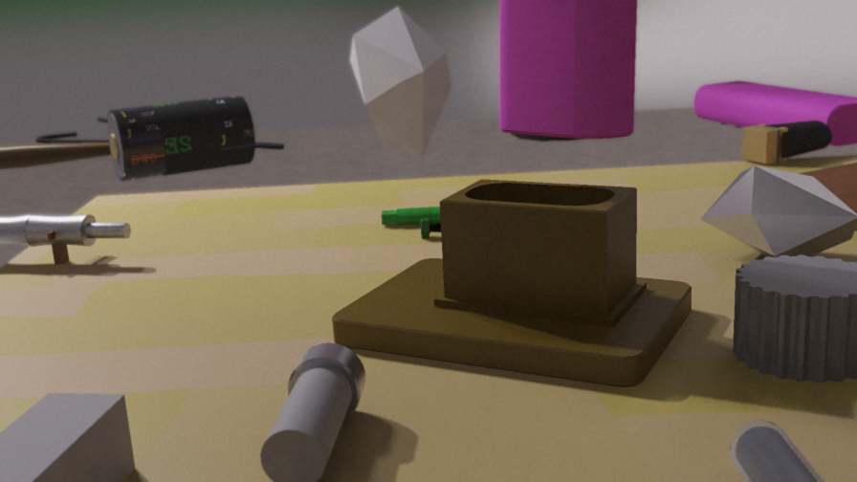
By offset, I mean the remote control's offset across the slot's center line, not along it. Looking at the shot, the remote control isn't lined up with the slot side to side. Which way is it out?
Right

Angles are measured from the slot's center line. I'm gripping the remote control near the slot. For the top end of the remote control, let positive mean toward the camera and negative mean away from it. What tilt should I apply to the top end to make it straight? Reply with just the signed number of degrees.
5

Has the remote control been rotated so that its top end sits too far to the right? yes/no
yes

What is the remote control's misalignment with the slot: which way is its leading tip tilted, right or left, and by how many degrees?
Left, 2 degrees

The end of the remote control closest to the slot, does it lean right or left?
It leans left.

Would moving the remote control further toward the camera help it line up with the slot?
Yes
